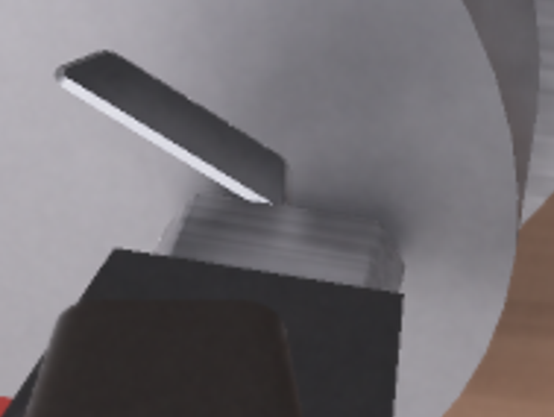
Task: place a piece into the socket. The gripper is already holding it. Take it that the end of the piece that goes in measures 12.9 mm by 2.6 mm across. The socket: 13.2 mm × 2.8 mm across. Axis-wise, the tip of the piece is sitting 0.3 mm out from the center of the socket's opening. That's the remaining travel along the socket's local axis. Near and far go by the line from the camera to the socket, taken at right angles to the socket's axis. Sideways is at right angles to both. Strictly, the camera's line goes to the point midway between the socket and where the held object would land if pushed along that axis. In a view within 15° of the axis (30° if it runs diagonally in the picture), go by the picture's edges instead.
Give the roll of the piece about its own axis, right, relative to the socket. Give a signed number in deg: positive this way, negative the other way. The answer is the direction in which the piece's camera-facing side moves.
-28

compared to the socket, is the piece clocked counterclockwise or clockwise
counterclockwise

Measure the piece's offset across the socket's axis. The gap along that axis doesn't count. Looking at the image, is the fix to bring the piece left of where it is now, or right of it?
The fix is to bring it left.

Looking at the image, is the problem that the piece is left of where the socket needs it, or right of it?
It's right of it.

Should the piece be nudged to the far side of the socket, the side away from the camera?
No

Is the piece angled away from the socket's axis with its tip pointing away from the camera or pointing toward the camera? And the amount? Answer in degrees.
0°

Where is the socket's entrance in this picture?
[184, 128]

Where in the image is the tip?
[287, 225]

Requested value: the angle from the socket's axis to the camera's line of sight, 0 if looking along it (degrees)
36°

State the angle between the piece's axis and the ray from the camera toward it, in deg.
38°

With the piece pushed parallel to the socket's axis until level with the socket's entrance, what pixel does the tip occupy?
[288, 221]
